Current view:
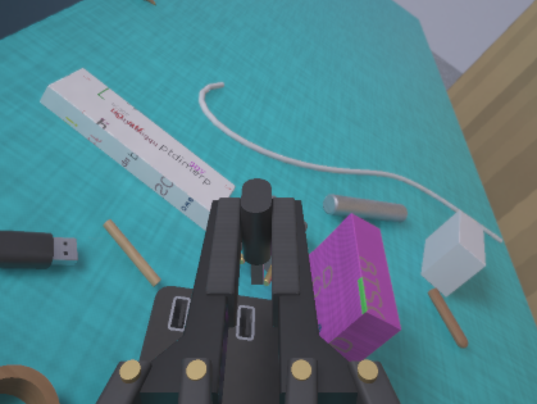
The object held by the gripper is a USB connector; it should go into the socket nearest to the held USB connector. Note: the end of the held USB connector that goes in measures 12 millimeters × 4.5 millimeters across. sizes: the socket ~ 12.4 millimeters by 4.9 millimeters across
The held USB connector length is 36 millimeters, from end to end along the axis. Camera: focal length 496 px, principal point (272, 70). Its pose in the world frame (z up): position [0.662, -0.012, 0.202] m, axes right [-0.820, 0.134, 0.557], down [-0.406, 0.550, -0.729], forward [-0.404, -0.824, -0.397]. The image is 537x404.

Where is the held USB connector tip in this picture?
(257, 271)
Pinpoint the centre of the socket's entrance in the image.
(245, 322)
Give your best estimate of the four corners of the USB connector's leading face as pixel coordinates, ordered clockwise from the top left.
(252, 258), (264, 258), (263, 285), (251, 285)
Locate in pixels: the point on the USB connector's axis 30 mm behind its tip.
(256, 207)
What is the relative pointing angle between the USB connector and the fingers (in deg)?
90°
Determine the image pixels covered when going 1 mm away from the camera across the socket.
2.3
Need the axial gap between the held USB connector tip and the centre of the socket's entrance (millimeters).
30.5 mm
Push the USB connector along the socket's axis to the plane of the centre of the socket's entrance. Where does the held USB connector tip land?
(243, 324)
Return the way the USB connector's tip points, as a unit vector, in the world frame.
[-0.54, 0.12, -0.83]
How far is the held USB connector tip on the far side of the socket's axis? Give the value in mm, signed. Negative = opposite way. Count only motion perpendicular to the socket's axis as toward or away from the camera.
-1.1
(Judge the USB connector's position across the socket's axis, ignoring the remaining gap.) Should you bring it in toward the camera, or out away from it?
Out away from it
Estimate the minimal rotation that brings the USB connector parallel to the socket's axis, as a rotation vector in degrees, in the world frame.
[-3, -11, 0]
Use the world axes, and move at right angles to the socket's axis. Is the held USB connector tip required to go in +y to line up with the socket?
No
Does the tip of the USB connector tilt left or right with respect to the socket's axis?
Right
